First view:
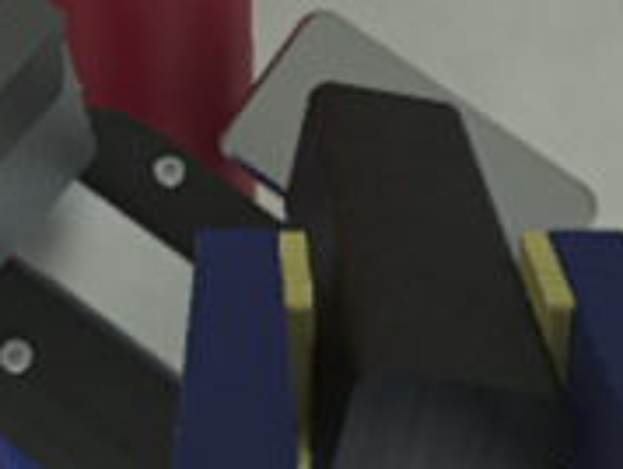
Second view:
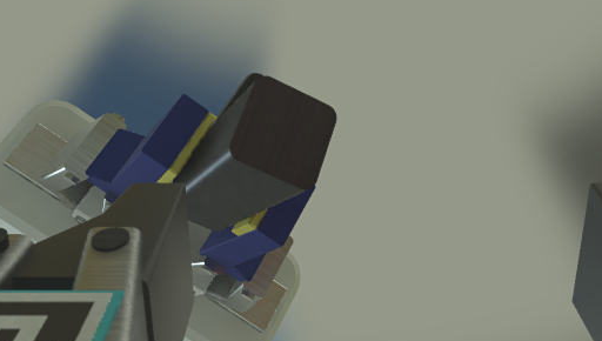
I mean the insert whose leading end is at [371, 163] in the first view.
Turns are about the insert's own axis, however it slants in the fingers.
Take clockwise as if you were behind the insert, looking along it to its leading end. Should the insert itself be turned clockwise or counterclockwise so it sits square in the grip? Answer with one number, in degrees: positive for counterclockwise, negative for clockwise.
11
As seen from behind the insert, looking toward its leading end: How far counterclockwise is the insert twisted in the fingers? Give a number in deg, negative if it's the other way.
-11
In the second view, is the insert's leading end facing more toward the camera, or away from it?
toward
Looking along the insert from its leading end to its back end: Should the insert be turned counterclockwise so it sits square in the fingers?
no
